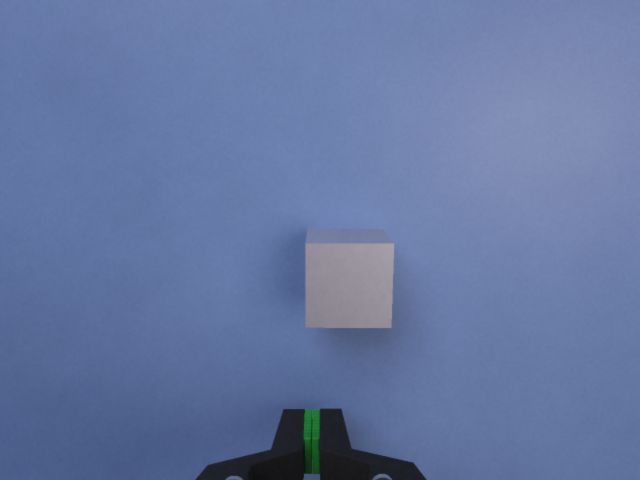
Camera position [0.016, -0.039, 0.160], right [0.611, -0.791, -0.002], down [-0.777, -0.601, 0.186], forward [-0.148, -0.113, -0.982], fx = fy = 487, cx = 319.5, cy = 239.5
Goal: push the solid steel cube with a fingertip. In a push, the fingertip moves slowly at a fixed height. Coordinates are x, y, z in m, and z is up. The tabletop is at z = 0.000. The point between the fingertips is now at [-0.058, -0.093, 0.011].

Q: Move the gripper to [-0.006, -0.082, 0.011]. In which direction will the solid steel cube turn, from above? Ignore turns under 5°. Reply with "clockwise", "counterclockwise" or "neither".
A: counterclockwise

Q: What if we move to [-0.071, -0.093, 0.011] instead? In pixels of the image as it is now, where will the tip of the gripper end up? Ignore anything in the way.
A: [288, 454]
